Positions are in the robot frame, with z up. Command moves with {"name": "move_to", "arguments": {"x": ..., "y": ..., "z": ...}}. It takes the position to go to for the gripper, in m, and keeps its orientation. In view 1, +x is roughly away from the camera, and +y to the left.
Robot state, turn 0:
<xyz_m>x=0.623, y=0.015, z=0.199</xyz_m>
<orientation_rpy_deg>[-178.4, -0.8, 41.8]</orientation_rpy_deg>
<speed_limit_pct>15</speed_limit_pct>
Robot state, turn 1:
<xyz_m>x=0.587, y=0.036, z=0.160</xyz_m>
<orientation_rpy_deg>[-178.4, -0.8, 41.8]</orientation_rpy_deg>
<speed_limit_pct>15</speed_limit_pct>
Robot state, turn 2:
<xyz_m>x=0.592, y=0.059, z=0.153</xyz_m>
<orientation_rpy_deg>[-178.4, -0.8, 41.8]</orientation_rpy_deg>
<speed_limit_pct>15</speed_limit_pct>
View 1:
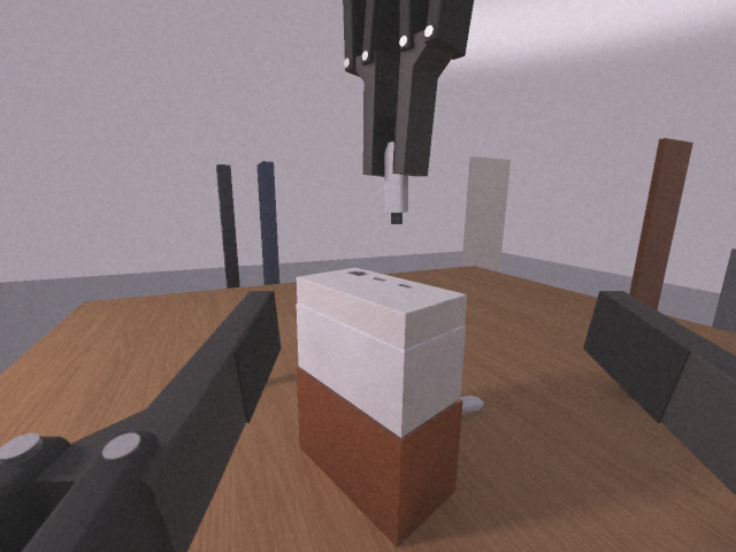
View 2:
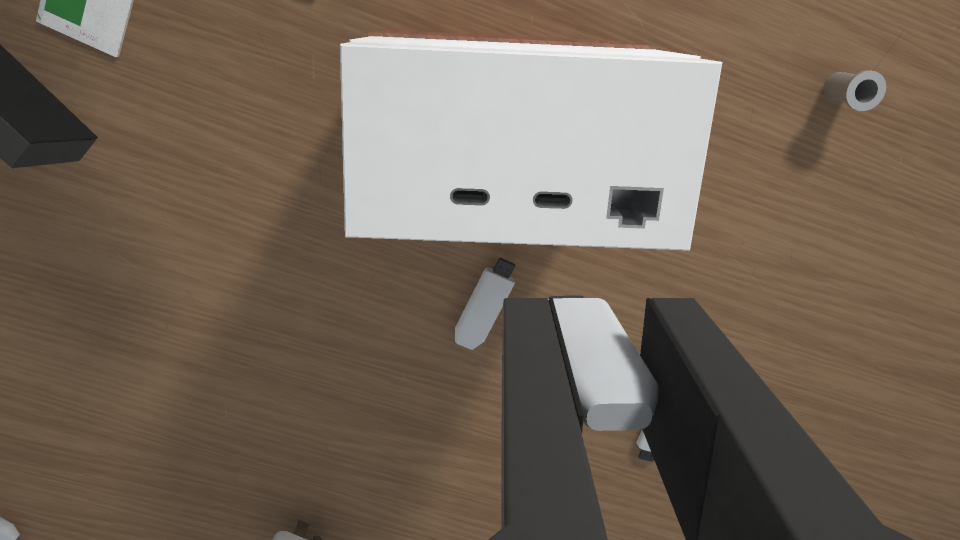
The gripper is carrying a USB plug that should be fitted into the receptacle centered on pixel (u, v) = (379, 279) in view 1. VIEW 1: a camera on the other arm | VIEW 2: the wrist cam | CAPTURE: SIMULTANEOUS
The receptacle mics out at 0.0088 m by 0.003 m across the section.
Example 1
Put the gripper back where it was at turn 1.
{"name": "move_to", "arguments": {"x": 0.587, "y": 0.036, "z": 0.160}}
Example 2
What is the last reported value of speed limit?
15%
